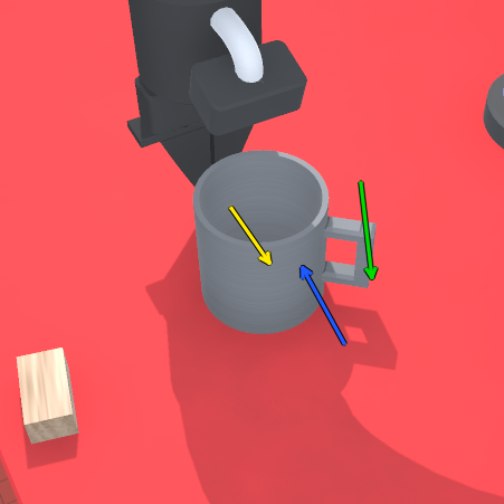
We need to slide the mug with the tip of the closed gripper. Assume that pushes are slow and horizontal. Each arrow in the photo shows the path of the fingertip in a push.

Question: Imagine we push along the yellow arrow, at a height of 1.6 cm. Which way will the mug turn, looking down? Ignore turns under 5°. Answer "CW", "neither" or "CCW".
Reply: neither
